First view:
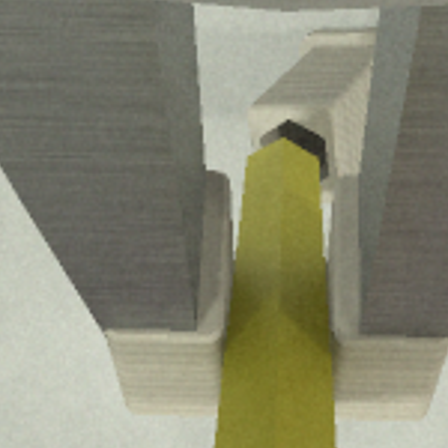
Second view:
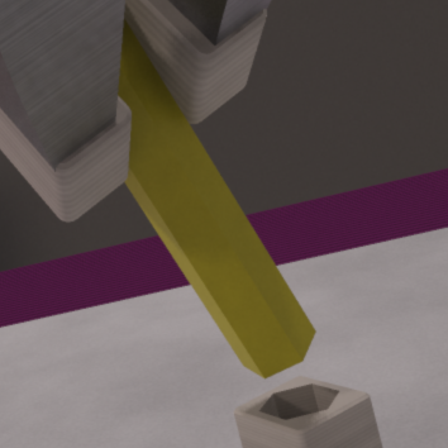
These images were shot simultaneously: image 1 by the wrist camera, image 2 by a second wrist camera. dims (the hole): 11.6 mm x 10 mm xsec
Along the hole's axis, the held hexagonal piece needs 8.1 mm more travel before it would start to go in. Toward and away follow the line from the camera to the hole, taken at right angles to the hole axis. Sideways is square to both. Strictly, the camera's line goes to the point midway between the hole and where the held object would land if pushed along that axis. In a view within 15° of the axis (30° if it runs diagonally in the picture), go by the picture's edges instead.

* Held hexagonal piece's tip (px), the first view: (282, 177)
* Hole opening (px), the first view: (294, 156)
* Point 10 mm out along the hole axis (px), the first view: (267, 185)
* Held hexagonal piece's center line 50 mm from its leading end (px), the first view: (277, 354)
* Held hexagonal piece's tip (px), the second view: (279, 348)
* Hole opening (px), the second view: (299, 401)
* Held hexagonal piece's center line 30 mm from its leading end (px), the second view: (169, 173)
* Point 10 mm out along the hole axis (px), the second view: (281, 331)
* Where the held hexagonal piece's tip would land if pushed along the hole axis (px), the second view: (293, 406)
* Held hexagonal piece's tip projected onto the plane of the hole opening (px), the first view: (303, 153)
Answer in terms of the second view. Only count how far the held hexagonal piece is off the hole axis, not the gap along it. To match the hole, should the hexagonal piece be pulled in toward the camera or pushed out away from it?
Pushed out
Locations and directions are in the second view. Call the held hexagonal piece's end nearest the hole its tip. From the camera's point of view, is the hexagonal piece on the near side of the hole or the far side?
The near side.
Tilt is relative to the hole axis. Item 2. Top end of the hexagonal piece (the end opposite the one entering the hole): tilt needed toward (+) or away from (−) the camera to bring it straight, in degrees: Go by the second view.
-15°
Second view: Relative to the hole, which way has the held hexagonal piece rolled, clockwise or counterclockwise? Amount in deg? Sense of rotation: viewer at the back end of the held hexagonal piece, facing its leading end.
Clockwise, 9 deg
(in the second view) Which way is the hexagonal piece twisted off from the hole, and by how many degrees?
Clockwise, 9°
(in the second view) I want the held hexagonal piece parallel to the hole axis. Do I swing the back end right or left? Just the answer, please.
Right
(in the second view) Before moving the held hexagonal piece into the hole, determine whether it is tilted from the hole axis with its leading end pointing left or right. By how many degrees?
Right, 16 deg
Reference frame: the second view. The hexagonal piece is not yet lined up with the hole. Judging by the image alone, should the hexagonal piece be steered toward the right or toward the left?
Toward the right
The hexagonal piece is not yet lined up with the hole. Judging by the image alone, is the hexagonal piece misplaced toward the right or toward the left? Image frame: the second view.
Toward the left
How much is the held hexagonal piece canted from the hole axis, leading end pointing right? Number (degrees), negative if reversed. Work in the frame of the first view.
-13
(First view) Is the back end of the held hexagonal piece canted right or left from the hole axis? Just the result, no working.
Right
